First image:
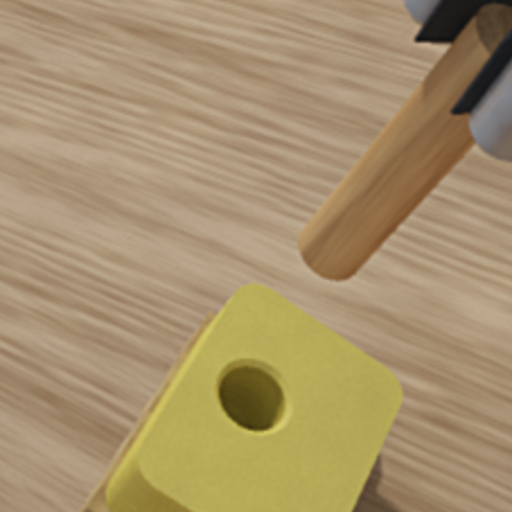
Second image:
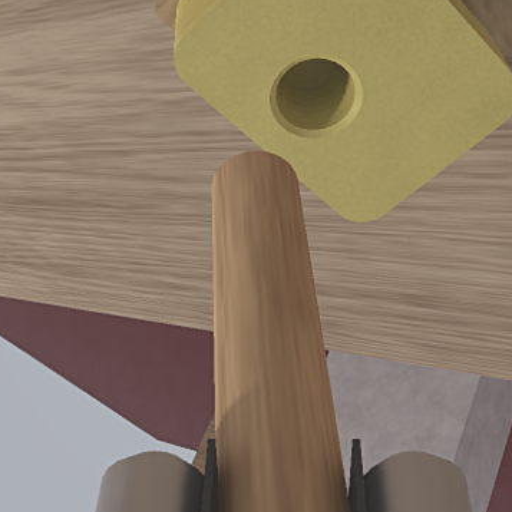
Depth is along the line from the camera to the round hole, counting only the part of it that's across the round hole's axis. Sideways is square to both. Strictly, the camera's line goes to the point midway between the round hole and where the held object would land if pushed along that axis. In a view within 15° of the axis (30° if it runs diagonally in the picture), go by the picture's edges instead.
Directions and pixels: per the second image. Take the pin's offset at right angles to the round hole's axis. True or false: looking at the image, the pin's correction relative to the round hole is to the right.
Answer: True

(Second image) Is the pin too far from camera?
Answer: No

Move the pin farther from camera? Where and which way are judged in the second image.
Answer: Yes
